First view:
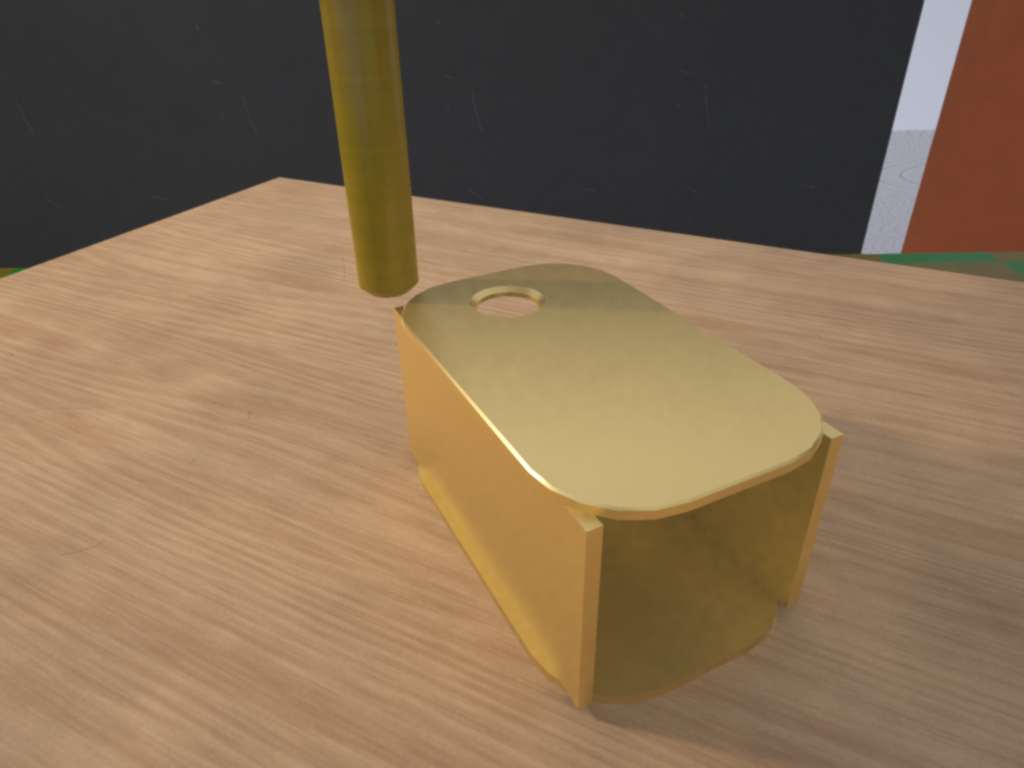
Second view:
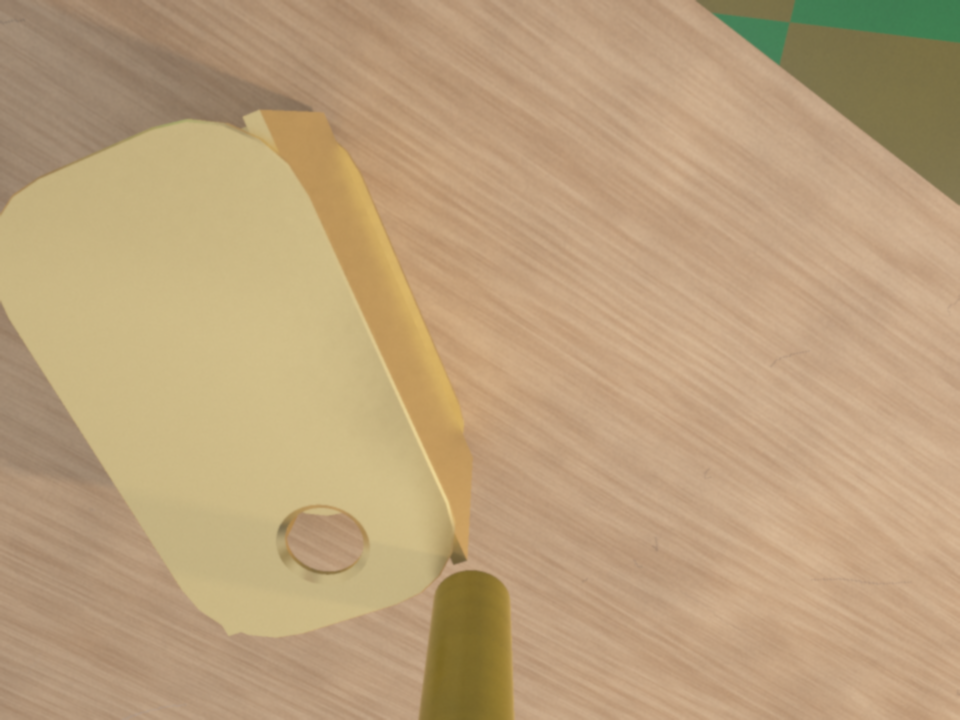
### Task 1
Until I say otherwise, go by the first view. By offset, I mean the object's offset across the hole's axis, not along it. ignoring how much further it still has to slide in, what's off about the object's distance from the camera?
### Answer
it's too far

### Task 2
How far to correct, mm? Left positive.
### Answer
-28.8 mm

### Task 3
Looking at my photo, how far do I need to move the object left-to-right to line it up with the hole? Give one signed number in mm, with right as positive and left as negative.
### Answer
+28.8 mm

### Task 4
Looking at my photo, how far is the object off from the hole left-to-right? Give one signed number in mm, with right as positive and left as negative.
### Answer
-28.8 mm
